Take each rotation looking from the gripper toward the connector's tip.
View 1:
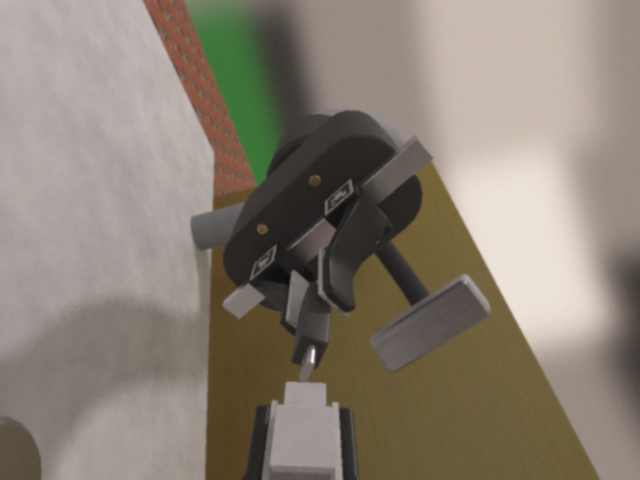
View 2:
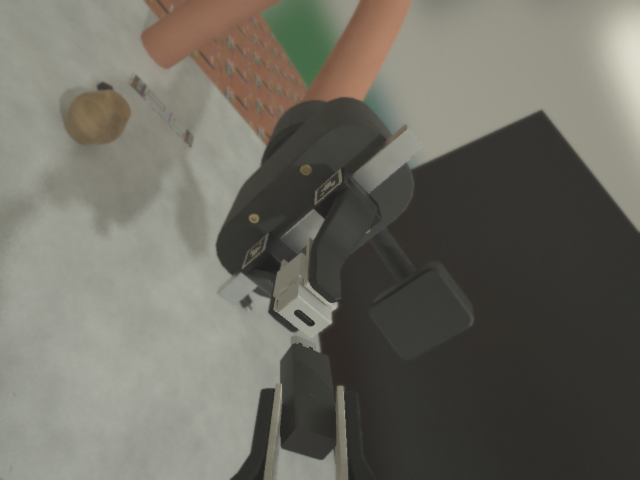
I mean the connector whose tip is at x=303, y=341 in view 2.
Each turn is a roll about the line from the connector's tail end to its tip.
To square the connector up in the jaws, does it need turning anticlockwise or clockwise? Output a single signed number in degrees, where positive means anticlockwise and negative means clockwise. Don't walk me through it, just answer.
29
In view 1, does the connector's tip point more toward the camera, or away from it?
toward
